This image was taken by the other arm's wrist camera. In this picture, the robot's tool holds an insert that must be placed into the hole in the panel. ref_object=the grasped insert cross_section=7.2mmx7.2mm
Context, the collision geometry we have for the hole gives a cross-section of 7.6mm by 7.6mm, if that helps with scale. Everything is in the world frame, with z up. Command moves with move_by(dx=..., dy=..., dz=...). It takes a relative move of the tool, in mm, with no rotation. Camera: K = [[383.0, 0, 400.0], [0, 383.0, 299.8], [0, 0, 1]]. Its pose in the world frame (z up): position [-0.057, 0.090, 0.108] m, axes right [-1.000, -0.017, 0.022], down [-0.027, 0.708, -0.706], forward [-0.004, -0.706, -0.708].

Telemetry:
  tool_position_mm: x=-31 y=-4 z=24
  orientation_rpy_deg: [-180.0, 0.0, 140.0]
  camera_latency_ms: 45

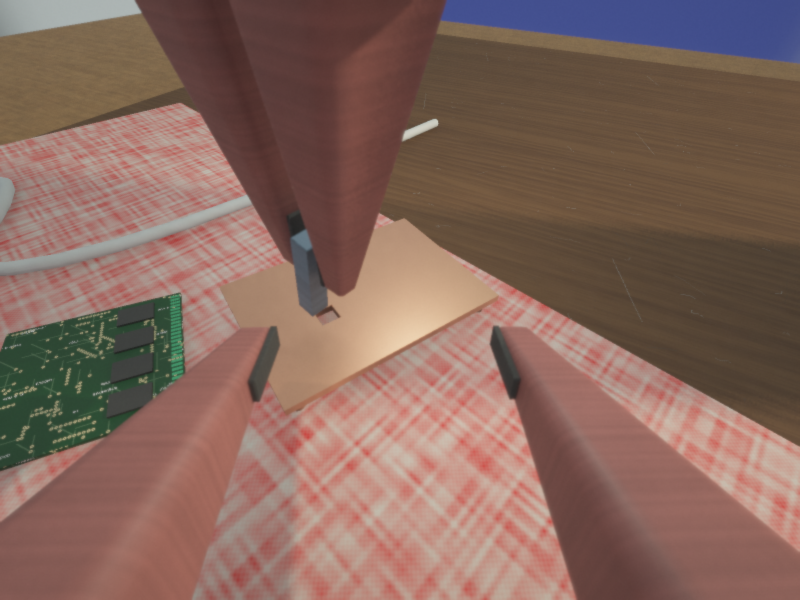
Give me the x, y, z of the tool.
x=-31 y=-4 z=24
